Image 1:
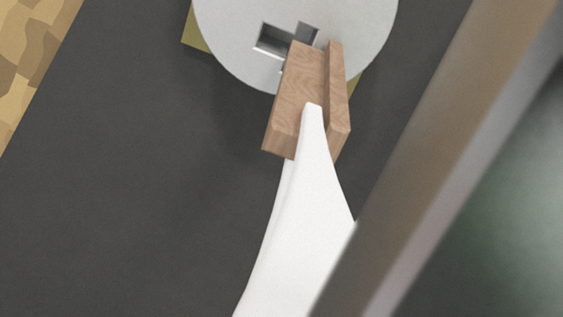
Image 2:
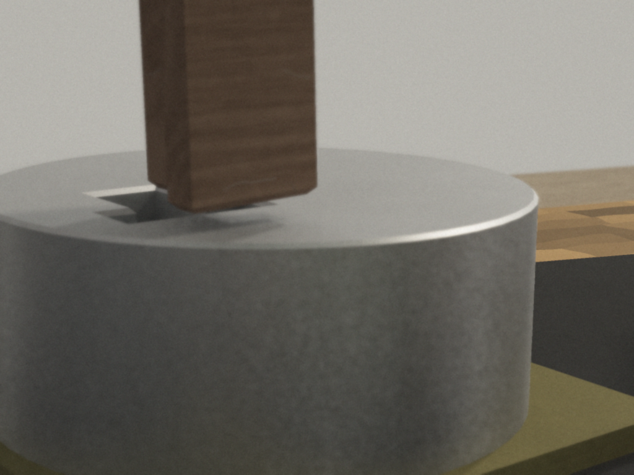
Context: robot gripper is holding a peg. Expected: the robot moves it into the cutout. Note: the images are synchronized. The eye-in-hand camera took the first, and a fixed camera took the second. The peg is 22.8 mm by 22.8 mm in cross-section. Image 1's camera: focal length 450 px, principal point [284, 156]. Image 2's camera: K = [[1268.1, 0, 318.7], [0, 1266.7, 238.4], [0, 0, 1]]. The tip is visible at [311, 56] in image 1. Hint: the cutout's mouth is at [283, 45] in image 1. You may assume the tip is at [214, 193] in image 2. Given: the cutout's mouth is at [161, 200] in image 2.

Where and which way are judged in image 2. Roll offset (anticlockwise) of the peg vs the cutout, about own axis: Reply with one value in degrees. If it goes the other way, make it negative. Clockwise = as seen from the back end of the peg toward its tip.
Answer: 1

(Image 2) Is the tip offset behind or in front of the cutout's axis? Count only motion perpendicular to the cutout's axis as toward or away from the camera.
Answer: In front

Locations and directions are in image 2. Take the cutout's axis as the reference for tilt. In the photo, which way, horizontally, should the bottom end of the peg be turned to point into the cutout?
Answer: Left
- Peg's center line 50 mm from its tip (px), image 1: [307, 94]
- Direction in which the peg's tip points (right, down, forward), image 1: [0.09, -0.49, 0.87]
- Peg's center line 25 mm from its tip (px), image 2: [207, 30]
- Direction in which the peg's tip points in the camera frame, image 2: [0.02, 0.97, 0.23]
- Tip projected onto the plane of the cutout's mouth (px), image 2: [214, 213]
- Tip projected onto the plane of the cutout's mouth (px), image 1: [311, 54]

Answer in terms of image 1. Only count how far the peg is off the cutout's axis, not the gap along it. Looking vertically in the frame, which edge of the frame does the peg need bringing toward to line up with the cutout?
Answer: The top edge

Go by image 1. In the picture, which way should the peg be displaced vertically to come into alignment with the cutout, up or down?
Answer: Up
